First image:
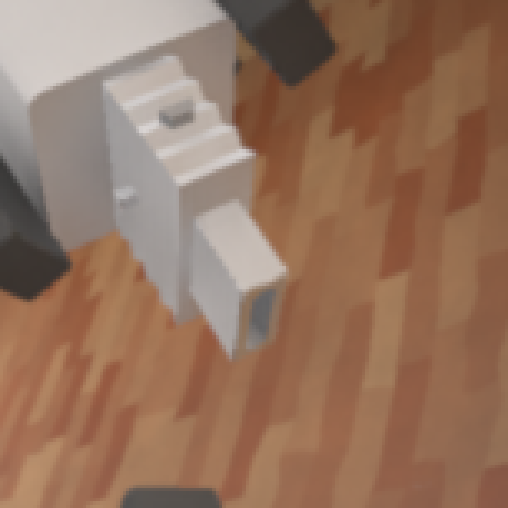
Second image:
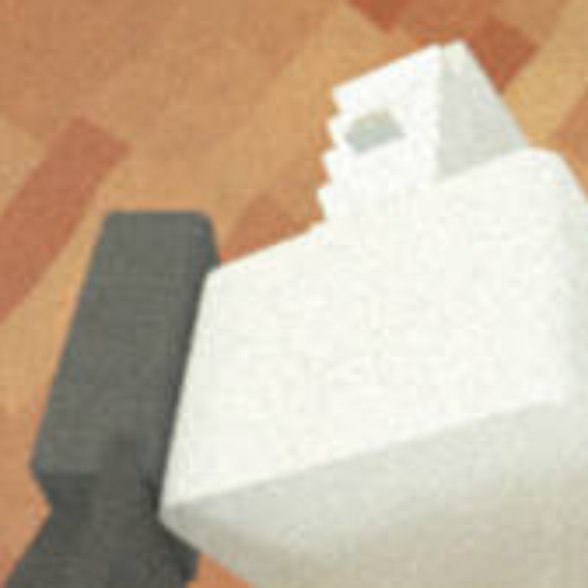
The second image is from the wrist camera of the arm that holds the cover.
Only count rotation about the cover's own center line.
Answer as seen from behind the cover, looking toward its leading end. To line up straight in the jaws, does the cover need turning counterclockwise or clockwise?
Clockwise

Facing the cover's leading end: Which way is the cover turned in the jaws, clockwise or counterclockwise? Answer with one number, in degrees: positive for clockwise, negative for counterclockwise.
28

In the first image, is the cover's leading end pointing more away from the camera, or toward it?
Toward
